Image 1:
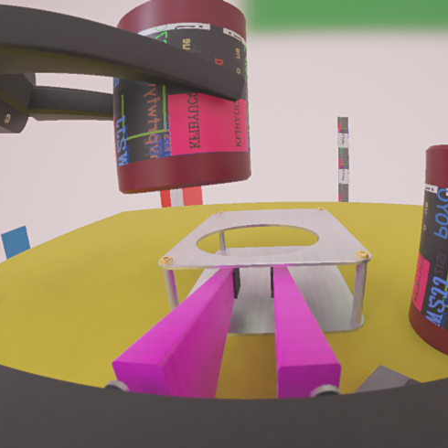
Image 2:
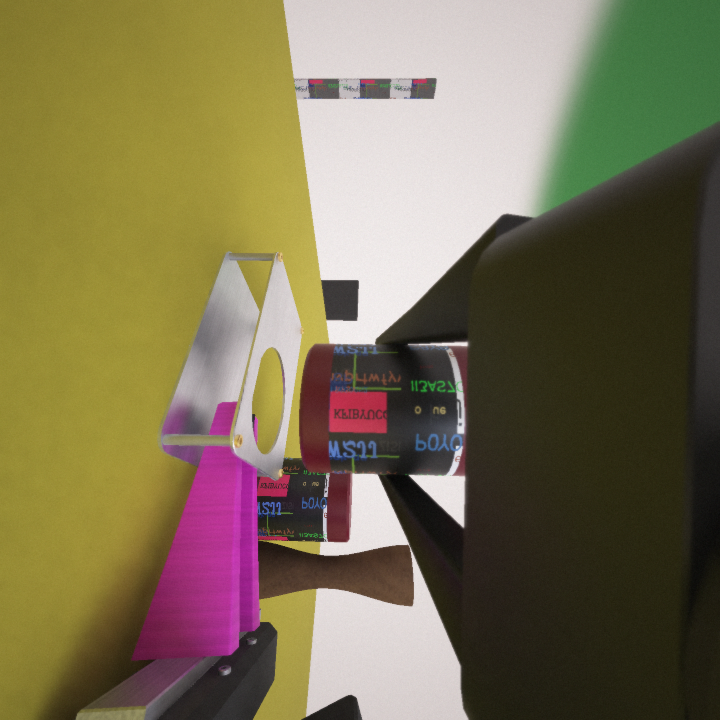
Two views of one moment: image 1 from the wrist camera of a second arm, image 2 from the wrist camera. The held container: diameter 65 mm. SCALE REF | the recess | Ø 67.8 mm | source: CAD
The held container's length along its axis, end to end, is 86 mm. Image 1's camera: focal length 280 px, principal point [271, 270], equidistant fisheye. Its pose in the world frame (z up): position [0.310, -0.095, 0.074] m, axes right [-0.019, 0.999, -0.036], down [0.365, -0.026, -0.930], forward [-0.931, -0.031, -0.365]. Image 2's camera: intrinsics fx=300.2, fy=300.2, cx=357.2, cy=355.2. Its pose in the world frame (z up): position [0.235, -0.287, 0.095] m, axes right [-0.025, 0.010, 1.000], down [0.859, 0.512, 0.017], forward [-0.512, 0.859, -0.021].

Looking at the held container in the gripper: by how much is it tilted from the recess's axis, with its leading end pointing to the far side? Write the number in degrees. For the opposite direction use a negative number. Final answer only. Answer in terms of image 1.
0

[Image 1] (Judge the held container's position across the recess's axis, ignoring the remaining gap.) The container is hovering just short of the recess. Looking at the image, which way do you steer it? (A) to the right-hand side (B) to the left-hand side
A

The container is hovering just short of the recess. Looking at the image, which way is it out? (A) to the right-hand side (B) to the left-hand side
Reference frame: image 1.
B

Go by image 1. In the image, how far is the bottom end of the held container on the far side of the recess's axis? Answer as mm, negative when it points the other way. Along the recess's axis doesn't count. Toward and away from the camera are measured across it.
-9.5

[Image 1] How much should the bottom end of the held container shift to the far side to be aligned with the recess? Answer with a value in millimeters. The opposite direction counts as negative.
9.5
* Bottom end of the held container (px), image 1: [185, 184]
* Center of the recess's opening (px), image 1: [257, 236]
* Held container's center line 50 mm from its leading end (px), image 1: [180, 86]
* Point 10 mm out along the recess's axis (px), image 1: [256, 219]
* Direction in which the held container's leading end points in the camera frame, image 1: [0.04, 0.93, 0.36]
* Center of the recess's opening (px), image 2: [271, 399]
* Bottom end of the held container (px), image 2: [311, 405]
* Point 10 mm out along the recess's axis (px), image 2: [286, 399]
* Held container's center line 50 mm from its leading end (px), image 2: [407, 407]
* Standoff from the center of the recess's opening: 32.3 mm
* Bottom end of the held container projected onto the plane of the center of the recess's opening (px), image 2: [250, 404]
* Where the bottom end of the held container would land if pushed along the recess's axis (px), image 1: [192, 247]

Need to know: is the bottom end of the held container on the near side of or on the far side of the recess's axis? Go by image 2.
Near side

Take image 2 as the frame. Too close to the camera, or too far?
Too close.
